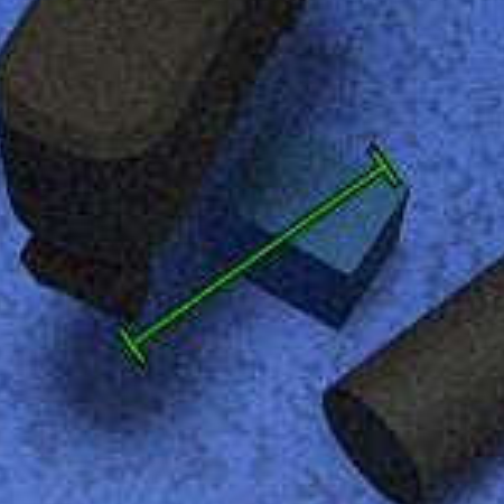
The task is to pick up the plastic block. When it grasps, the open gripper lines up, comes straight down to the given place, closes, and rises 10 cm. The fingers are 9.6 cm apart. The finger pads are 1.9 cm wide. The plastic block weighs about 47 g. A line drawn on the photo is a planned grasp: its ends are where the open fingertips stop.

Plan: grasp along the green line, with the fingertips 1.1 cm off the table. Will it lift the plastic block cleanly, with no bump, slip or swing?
Yes
